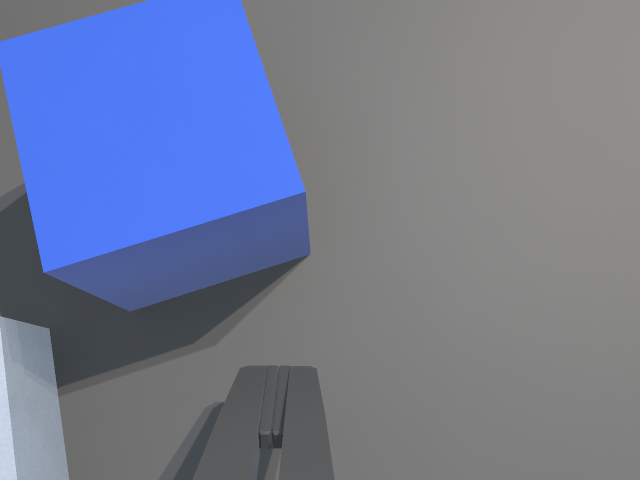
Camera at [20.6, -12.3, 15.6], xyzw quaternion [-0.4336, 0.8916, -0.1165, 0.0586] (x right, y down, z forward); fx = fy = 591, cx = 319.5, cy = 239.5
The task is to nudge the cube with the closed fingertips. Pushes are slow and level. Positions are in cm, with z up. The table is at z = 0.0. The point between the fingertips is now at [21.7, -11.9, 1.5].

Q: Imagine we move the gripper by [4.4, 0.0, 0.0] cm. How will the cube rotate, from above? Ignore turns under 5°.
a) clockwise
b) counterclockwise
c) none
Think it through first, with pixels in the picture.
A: The push goes from [279, 372] to [173, 229].
In the picture, it goes mostly up.
The center of mass is at [175, 163]. Projected to the push's height, it's at [184, 178].
The push's line passes left of the center of mass.
Pushing up, left of the center of mass, turns it clockwise.
Answer: a

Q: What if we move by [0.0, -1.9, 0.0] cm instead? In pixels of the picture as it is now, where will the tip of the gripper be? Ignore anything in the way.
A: [343, 321]

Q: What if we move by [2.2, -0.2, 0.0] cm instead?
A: [229, 293]
